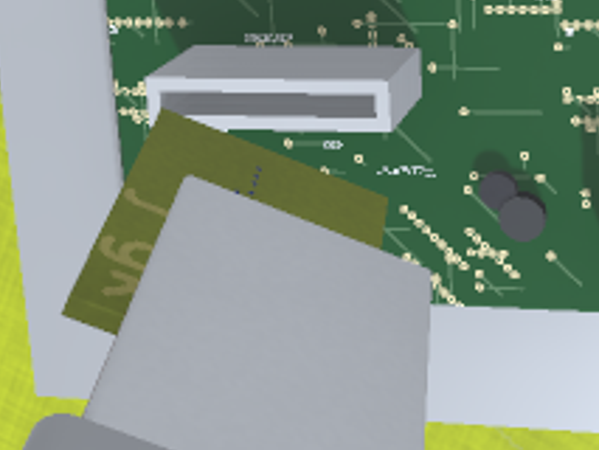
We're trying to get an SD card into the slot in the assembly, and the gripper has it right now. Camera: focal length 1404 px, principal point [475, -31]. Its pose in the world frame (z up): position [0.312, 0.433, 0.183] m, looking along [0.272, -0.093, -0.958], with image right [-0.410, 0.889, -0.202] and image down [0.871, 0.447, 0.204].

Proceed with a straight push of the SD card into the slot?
Not yet. Swing the SD card's tail end 11° left and 9° up in the image, pivoting on its leading end. Twist it 28° counterclockwise, as seen from its tail end. Move the SD card 5.2 mm left and 1.6 mm up in the image. Then push it straight in.
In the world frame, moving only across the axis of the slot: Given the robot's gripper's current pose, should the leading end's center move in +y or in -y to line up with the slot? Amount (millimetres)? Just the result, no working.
-y, 5.4 mm
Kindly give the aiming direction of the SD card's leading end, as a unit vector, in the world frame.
[-0.07, -0.23, -0.97]
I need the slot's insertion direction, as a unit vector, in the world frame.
[0.00, 0.00, -1.00]
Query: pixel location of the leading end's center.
[272, 160]
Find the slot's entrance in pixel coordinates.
[266, 104]
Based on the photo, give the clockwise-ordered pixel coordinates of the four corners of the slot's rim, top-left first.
[159, 91], [375, 94], [376, 118], [161, 114]
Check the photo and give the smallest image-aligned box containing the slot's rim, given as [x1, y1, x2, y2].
[159, 91, 376, 118]
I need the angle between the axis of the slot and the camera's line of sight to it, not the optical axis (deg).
27°
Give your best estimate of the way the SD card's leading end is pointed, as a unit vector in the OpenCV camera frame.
[0.01, -0.36, 0.93]
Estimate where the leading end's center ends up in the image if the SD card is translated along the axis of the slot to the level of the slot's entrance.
[312, 121]
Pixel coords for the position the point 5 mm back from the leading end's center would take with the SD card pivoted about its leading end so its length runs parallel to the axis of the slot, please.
[254, 178]
